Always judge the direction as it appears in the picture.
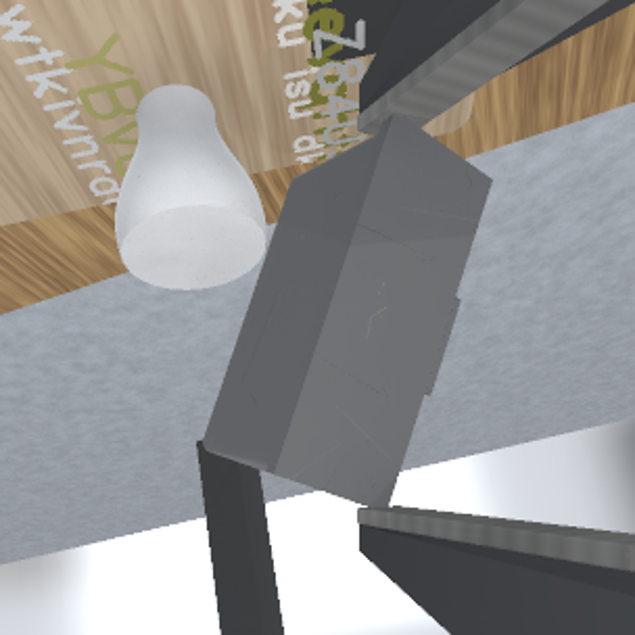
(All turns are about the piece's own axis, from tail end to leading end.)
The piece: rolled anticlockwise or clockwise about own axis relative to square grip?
Clockwise
